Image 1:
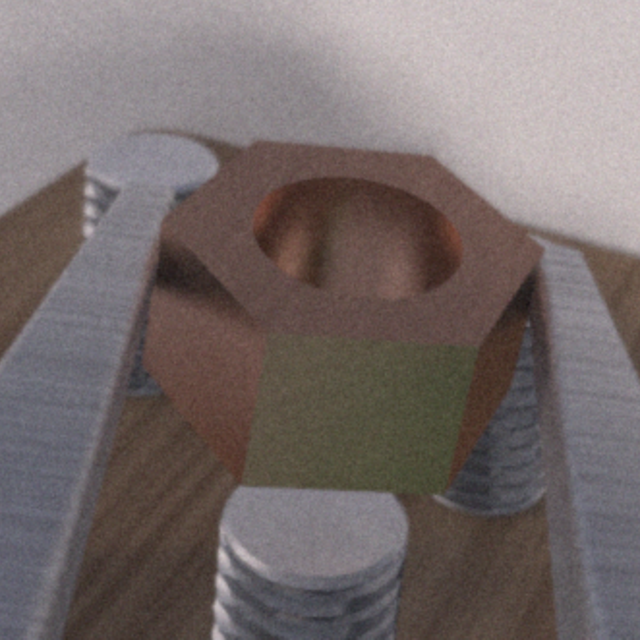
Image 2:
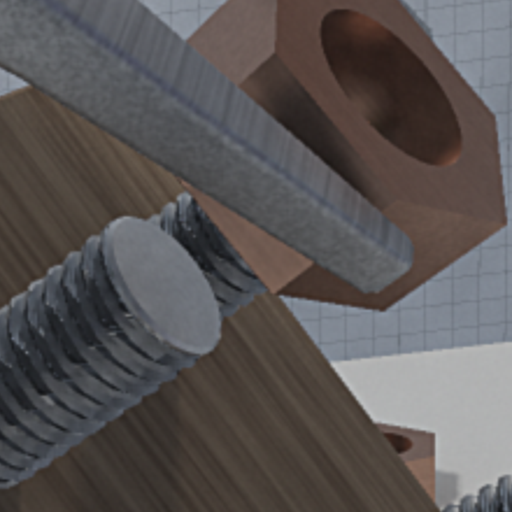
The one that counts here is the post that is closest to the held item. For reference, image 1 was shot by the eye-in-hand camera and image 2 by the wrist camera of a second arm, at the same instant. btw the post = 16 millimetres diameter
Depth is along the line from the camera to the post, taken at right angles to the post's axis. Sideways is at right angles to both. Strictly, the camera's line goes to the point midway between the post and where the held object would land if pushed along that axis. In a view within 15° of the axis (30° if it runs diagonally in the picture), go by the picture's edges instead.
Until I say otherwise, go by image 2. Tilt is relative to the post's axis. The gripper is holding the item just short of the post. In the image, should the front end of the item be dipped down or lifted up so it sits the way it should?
up

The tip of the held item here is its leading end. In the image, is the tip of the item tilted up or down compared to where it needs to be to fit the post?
down

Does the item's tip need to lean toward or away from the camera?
It needs to lean toward the camera.

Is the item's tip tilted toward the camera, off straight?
No.

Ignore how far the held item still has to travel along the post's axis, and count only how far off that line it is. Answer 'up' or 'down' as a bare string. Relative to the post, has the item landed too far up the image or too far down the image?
up

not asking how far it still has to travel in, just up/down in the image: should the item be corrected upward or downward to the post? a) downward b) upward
a
